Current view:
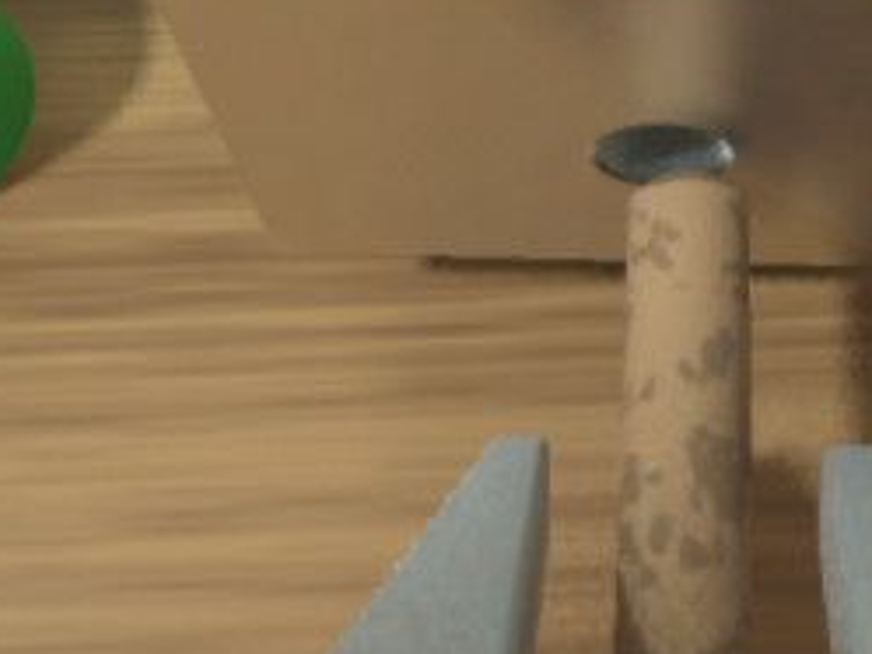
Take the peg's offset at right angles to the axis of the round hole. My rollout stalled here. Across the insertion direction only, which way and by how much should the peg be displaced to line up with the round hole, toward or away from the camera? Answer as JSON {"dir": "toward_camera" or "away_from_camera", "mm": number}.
{"dir": "toward_camera", "mm": 2.2}
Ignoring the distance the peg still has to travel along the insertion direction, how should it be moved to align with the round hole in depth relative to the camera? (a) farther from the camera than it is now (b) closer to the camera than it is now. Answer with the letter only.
b
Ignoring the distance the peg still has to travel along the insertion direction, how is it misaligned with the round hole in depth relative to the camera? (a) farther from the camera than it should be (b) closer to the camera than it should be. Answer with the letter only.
a
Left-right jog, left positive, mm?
1.8 mm
